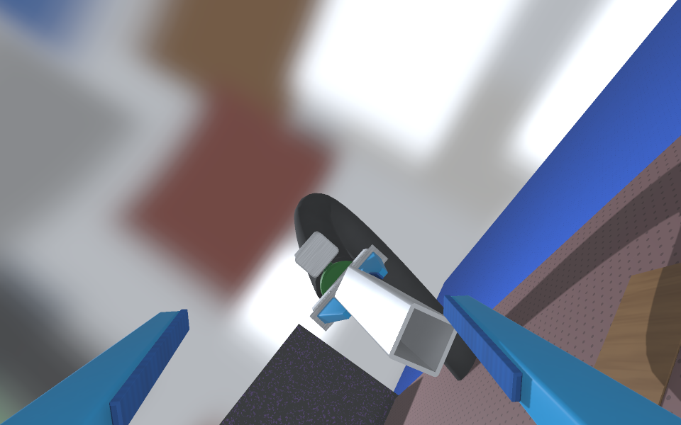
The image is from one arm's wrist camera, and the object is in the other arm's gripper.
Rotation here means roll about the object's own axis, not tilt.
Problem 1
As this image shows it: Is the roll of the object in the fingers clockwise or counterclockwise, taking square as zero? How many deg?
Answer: Counterclockwise, 18°
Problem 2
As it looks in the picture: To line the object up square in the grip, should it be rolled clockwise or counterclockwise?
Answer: Clockwise
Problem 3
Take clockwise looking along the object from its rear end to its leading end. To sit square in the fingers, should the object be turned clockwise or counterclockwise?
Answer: Counterclockwise
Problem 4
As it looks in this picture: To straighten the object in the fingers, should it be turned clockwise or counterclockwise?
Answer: Clockwise
